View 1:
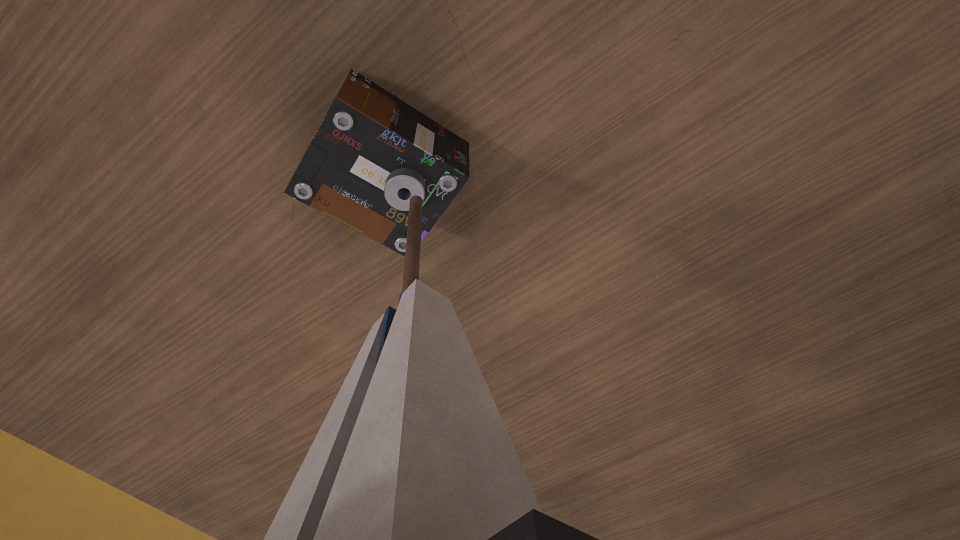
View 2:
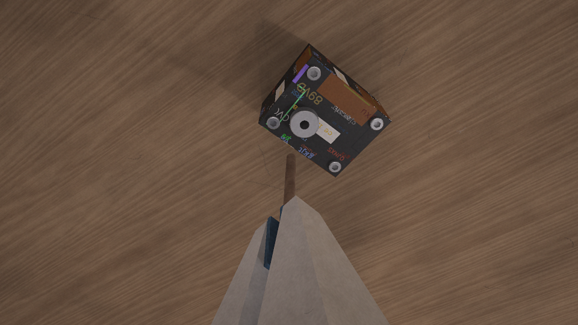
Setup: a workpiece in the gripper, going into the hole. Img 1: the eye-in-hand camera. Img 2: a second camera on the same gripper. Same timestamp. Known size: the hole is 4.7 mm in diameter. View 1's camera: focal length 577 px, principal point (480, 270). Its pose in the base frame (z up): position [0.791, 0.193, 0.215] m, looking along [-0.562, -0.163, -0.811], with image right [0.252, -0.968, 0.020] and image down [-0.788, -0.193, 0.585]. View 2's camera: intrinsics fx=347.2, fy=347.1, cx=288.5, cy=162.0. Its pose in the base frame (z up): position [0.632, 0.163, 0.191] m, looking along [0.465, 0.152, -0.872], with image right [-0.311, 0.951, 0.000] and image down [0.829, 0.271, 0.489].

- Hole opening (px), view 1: (404, 194)
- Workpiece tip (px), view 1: (416, 201)
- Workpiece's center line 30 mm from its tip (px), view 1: (412, 260)
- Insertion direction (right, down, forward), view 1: [-0.02, -0.59, 0.81]
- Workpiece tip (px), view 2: (291, 157)
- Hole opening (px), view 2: (304, 124)
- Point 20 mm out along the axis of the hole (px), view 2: (306, 143)
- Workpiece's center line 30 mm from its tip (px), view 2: (289, 191)
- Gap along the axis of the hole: 19.2 mm
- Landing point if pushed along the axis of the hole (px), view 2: (290, 138)
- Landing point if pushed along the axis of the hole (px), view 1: (420, 173)

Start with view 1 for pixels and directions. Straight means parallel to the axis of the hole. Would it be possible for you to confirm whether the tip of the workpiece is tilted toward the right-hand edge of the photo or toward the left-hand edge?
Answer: It is tilted toward the left-hand edge.

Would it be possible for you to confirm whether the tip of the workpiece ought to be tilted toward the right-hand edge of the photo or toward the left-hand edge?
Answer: It ought to be tilted toward the right-hand edge.

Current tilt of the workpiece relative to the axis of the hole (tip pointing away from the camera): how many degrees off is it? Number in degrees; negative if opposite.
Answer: -3

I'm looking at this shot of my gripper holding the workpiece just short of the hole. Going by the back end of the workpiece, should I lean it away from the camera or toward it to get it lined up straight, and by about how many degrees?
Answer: Toward the camera, 3°

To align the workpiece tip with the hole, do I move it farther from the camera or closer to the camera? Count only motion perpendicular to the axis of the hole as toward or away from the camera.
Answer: Farther

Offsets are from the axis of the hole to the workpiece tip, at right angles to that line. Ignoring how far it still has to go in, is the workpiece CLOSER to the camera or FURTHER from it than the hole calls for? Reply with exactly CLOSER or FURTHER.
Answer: CLOSER
